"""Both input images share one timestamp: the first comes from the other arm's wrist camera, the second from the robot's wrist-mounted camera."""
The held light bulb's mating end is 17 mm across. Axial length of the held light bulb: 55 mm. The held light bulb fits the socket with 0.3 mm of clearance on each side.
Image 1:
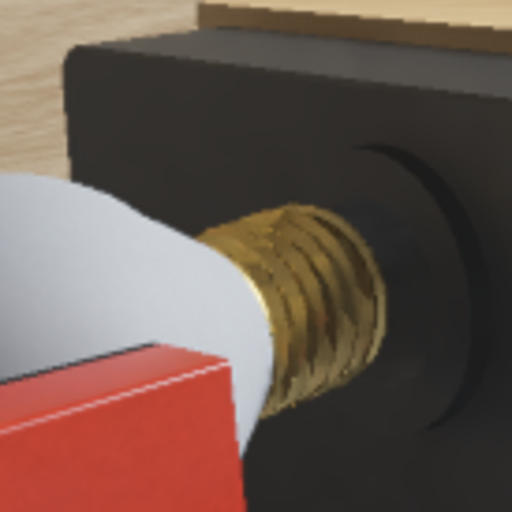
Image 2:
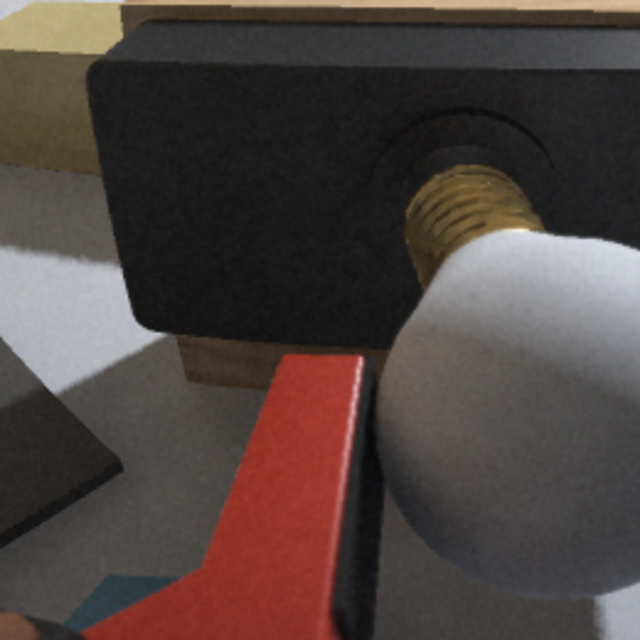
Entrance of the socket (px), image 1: (371, 293)
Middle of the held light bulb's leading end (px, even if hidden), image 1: (317, 293)
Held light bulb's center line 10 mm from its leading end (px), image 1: (246, 320)
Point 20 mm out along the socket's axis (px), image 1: (193, 337)
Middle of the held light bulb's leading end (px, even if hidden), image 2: (464, 216)
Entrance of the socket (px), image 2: (463, 200)
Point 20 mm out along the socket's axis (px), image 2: (465, 284)
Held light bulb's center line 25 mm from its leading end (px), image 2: (522, 335)
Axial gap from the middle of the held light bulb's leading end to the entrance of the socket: 6.3 mm
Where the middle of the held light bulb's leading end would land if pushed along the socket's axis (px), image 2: (463, 193)
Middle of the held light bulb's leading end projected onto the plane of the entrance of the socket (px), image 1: (370, 280)
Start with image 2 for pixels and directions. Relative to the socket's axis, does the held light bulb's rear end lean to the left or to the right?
Right
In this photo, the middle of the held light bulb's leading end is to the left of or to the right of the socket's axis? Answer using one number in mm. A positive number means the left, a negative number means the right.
0.0
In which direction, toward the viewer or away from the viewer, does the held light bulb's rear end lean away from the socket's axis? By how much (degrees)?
1 degree away
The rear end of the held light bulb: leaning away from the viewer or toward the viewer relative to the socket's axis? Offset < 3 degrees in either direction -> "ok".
ok
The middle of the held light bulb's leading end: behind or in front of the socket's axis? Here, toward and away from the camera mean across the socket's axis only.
In front
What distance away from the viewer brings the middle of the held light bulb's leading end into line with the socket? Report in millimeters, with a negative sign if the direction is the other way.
1.2
